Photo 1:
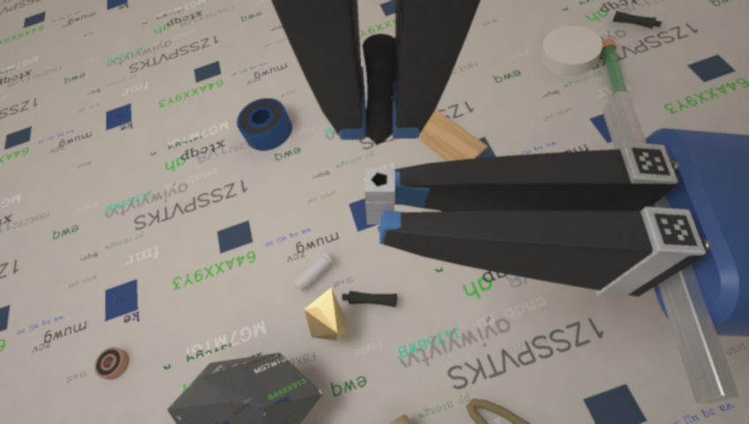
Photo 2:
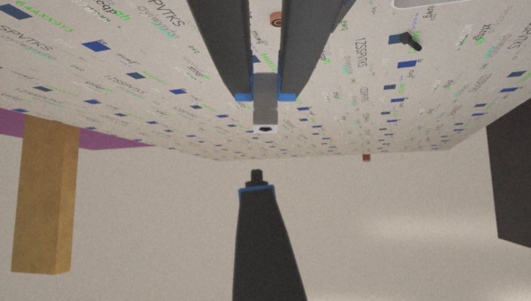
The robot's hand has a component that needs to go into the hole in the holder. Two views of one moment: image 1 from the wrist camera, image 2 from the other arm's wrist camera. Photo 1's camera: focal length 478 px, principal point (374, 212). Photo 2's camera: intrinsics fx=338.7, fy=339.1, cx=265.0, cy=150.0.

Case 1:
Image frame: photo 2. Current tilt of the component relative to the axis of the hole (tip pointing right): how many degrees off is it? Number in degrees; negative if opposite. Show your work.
Tip at (256, 170)
10 mm back along its center line: (257, 195)
If it were straight, that would be at (256, 195)
The difference has a component of 0.8 px right
At about 2.6 px/mm, that's 0.8 / 2.6 = 0.3 mm
Its back end leans asin(0.3 / 10) = 2° that way, so its tip points left
Answer: -2
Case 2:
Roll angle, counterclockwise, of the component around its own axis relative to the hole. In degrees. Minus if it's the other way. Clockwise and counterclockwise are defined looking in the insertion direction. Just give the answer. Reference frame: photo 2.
5
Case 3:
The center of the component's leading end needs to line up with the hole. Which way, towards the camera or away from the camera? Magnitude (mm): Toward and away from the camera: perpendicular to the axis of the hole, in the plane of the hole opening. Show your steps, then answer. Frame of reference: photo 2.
Photo 2: tip at (256, 170), hole at (265, 129)
Photo 1: tip at (378, 139), hole at (379, 179)
Let g be the gap along the axis, d the offset away from photo 2's camera, and s the offset to the right in photo 2
s ≈ -3.6 mm
In photo 2 it looks 16.2 mm out along the axis: 0.94 g + 0.35 d = 16.2
In photo 1 it looks -0.3 mm across the axis (right is positive): -1.0 d - 0.03 s = -0.3
Solving: g = 17.1 mm, d = 0.4 mm
Answer: 0.4 mm towards
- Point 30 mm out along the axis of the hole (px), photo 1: (378, 119)
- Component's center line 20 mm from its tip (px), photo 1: (379, 94)
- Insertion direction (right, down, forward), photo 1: [0.02, 0.51, 0.86]
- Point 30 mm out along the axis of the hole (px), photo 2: (265, 203)
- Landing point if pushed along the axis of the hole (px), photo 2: (256, 129)
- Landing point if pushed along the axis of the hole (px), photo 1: (378, 171)
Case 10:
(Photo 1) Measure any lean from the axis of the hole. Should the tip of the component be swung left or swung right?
It should be swung right.
